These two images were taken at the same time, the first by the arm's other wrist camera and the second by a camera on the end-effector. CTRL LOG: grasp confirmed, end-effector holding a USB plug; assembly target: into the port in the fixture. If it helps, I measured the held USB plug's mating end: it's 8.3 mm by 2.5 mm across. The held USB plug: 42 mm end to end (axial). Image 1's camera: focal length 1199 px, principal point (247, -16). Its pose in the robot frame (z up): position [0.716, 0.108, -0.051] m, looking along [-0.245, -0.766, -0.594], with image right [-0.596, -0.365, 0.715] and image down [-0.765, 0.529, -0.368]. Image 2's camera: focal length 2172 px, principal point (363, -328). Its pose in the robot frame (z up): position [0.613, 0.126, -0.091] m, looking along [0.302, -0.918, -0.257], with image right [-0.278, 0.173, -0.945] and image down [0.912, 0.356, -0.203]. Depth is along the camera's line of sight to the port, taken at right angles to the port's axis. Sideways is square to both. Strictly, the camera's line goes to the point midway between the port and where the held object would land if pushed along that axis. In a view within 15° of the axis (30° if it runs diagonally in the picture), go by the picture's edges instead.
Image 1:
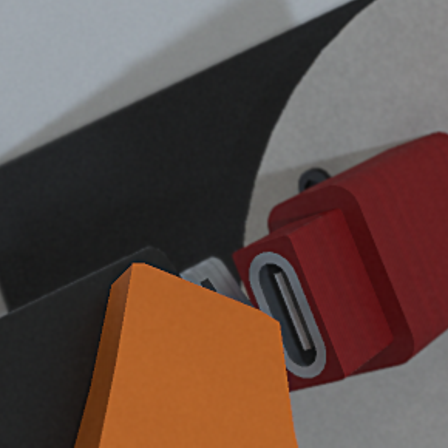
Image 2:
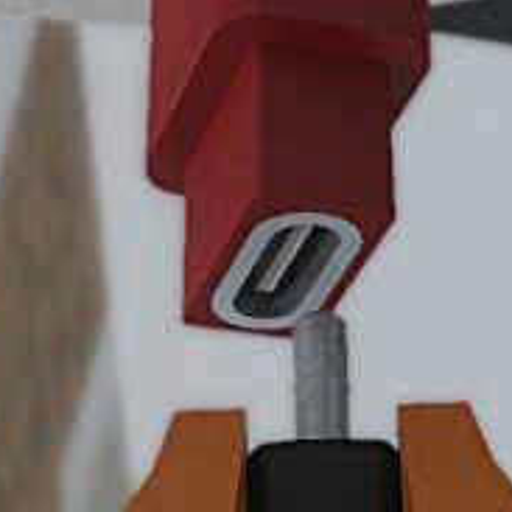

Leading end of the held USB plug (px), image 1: (237, 299)
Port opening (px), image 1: (287, 314)
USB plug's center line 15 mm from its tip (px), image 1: (115, 370)
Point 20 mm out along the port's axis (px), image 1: (126, 416)
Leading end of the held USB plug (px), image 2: (321, 351)
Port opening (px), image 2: (285, 272)
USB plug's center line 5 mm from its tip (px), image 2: (323, 457)
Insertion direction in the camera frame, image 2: [-0.03, -0.72, 0.69]
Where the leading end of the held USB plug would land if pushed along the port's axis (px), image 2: (320, 306)
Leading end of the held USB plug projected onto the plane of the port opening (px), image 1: (253, 290)
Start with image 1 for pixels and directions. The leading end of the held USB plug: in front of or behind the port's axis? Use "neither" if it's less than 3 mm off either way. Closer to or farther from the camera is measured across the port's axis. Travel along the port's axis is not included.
neither
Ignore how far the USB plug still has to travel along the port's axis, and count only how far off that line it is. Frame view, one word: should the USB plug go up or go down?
down
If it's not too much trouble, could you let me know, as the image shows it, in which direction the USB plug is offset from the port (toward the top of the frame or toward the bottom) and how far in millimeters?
Toward the top of the frame, 3.1 mm
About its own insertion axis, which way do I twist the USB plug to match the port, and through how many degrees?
Clockwise, through 19 degrees.
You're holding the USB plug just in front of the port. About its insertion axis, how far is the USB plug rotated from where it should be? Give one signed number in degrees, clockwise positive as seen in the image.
-19°
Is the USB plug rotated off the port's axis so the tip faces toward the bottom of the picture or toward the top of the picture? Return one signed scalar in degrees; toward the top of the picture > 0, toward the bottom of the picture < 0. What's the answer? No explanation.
0
